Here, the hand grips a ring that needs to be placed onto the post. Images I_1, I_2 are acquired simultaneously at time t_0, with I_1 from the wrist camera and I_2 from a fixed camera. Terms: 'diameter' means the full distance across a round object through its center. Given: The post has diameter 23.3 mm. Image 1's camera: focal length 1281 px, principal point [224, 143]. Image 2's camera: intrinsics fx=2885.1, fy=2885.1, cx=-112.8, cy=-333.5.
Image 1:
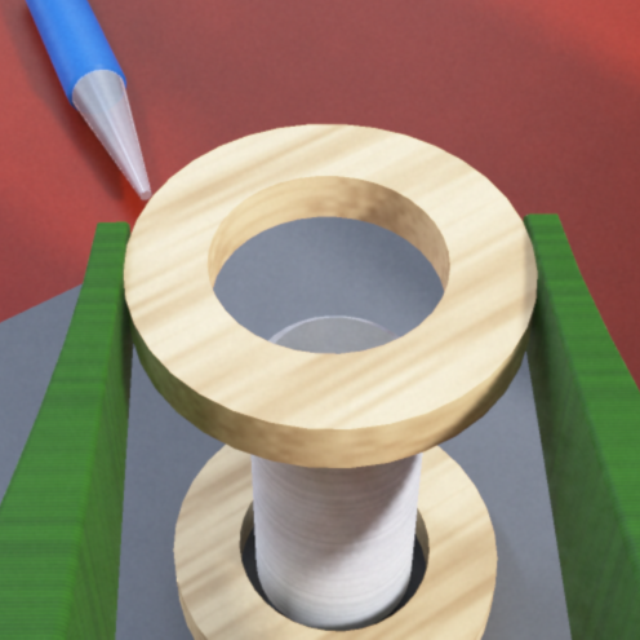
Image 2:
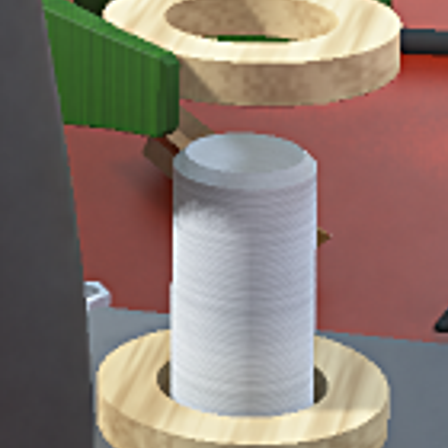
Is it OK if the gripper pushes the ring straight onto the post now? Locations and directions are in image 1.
Yes. It's lined up and straight, so guide it straight on.
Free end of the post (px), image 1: [337, 375]
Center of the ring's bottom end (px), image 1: [327, 299]
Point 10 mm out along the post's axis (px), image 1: [338, 324]
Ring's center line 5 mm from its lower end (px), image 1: [327, 271]
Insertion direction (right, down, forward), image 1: [0.04, 0.75, 0.66]
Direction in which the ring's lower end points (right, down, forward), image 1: [0.05, 0.75, 0.66]
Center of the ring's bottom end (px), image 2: [250, 60]
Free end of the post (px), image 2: [245, 152]
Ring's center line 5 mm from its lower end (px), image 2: [250, 30]
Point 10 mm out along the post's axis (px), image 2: [246, 93]
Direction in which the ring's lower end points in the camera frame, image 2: [0.00, 0.99, 0.17]
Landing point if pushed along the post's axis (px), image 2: [249, 149]
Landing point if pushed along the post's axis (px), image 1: [326, 378]
